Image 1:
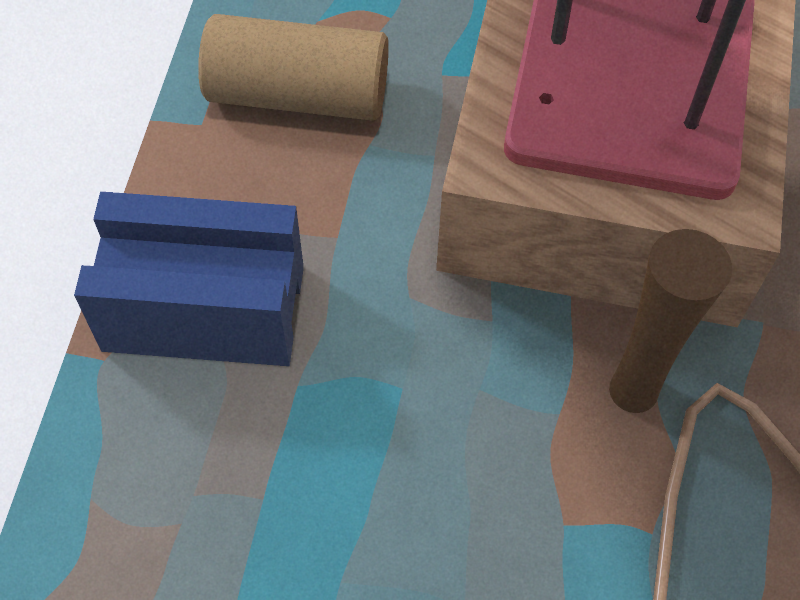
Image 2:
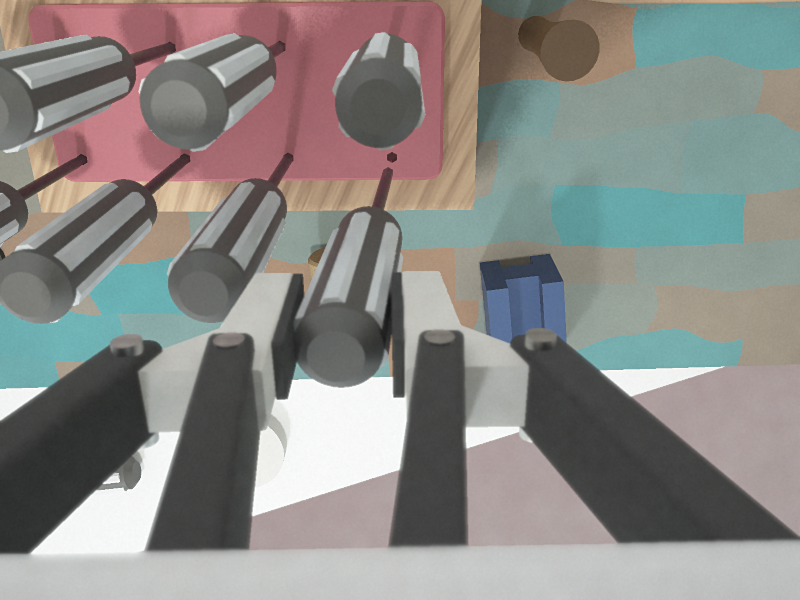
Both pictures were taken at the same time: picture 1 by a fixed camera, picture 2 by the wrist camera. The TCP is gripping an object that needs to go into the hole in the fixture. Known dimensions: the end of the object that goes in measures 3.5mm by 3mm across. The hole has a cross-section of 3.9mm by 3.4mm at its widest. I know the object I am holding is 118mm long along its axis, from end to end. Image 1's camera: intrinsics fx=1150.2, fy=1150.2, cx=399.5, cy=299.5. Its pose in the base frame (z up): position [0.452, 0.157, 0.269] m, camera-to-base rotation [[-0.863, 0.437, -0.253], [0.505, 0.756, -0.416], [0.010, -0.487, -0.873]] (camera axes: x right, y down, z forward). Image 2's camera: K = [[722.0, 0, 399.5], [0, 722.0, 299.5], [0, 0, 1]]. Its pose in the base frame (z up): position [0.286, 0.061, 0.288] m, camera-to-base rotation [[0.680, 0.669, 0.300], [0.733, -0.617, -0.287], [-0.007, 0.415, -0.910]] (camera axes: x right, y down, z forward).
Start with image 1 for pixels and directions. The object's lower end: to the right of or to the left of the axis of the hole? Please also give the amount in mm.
right, 0.1 mm
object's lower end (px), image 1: (557, 40)
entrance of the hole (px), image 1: (546, 98)
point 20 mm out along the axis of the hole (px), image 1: (556, 43)
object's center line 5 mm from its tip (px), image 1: (560, 24)
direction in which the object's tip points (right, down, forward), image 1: [-0.01, 0.53, 0.85]
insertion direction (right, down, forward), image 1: [-0.01, 0.49, 0.87]
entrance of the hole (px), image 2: (392, 157)
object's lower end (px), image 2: (388, 172)
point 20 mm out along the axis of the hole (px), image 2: (390, 172)
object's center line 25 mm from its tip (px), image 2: (381, 195)
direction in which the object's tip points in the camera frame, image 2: [0.06, -0.42, 0.90]
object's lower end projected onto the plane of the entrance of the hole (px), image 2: (389, 157)
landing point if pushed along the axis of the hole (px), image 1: (547, 96)
